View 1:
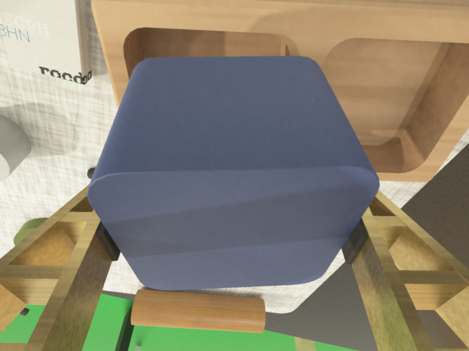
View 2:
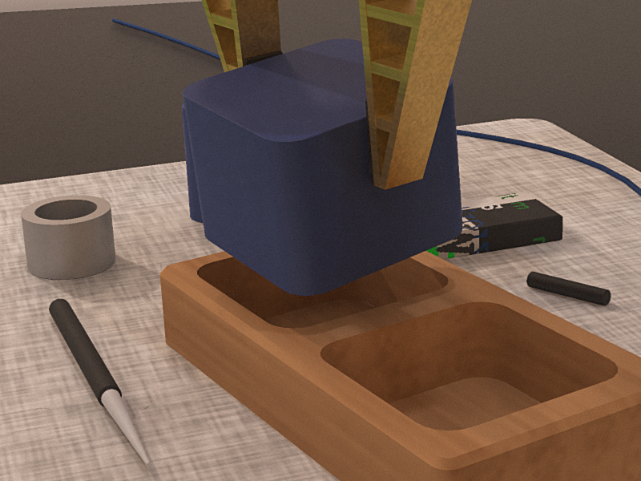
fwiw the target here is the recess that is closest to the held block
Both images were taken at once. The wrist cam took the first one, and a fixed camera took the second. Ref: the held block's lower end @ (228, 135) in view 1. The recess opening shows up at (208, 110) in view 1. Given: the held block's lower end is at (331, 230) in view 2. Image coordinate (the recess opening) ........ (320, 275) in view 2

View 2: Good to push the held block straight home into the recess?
No. Tilt the held block's rear end 3.8° to the right and 6.4° away from the viewer, pivoting on its leading end. Shift the held block 4 mm to the left and 7 mm away from the viewer. Then slide it straight in.
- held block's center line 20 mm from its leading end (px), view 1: (230, 179)
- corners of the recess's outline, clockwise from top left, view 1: (117, 25), (294, 34), (271, 168), (147, 163)
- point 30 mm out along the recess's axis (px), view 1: (200, 158)
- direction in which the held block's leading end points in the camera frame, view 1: [-0.05, -0.75, 0.66]
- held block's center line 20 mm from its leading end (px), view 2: (324, 163)
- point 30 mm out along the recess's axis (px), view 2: (316, 173)
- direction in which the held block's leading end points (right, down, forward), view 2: [0.10, 0.89, 0.45]
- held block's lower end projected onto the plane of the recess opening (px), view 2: (333, 285)
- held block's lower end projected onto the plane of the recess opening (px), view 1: (229, 112)
